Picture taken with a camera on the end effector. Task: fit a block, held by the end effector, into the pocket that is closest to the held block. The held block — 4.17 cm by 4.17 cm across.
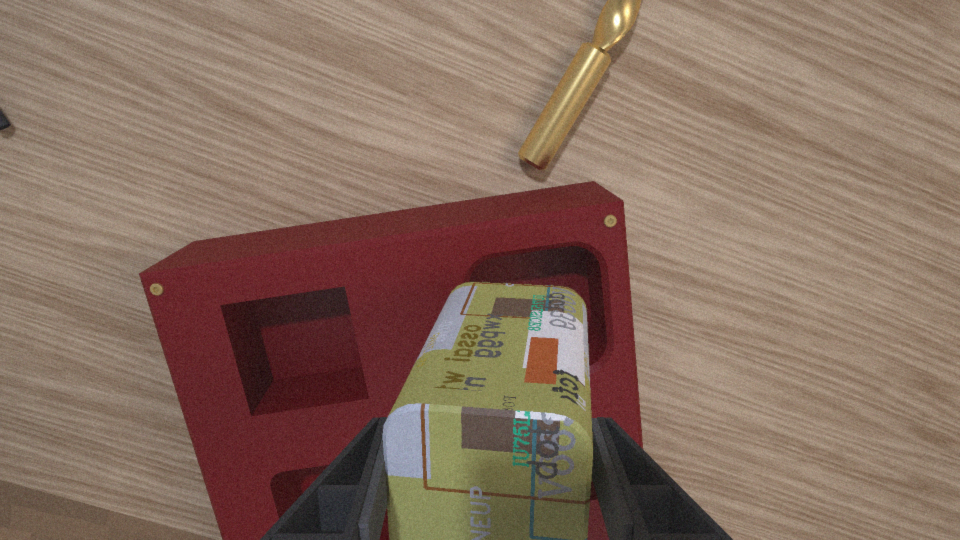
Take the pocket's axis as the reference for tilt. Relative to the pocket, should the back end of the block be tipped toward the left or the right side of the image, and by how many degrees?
Toward the right side, 11 degrees
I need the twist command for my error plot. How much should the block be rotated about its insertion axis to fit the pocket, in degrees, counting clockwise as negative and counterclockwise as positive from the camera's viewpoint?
8°
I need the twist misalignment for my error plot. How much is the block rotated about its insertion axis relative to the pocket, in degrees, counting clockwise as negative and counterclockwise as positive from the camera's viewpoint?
-8°
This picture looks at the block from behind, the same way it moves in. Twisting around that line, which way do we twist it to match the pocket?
Counterclockwise.
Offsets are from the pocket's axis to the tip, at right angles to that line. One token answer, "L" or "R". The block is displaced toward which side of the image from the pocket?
L
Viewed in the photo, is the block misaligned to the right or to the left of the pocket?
Left
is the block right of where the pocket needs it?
no
